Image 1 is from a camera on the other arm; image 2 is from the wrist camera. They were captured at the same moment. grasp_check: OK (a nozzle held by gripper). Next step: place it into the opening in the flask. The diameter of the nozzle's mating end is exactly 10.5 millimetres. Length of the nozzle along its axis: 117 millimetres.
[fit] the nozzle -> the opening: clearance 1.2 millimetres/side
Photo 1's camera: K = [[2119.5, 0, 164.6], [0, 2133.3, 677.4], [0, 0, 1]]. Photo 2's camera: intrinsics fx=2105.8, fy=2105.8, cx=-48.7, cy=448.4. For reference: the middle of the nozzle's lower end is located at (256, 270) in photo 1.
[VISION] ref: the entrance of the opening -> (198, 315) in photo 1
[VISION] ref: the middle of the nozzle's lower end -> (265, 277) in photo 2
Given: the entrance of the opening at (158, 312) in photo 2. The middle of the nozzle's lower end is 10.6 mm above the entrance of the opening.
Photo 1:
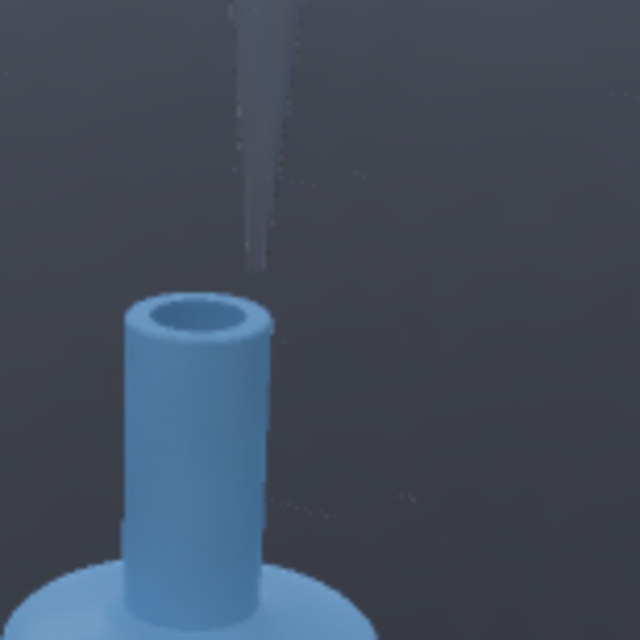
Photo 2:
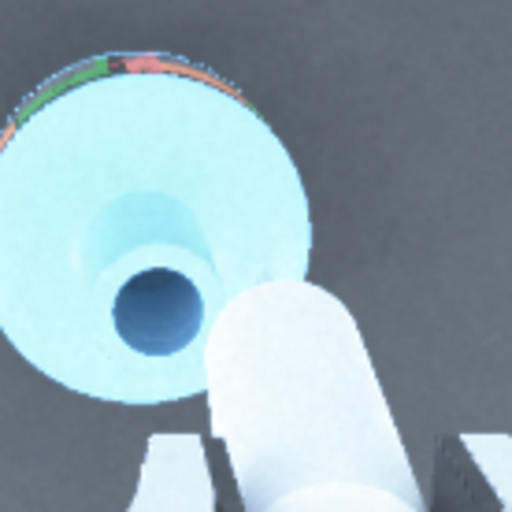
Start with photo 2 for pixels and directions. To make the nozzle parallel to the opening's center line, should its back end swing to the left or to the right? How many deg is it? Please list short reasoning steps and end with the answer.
Tip at (265, 277)
50 mm back along its center line: (287, 374)
If it were straight, that would be at (311, 376)
The difference has a component of 23.3 px to the left
At about 9.12 px/mm, that's 23.3 / 9.12 = 2.6 mm
Its back end leans asin(2.6 / 50) = 3° that way, so its tip points to the right
Final answer: right, 3°

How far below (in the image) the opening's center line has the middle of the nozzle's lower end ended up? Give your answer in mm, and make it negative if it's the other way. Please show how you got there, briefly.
Tip at (265, 277), opening at (158, 312)
Gap along the axis ≈ 10.6 mm
Pushed straight in, it lands at (257, 260)
Its miss has a component of 52.7 px toward the top of the picture
Scale that way ≈ 7.07 px/mm
Offset = 52.7 / 7.07 = 7.5 mm
Final answer: -7.5
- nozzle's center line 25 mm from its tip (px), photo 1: (265, 61)
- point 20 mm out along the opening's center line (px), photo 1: (202, 163)
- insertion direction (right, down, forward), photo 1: [-0.02, 0.88, 0.48]
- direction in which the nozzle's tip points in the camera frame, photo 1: [-0.02, 0.90, 0.43]
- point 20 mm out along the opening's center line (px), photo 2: (166, 348)
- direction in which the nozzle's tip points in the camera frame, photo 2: [0.09, -0.29, 0.95]
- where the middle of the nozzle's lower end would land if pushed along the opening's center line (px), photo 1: (252, 352)
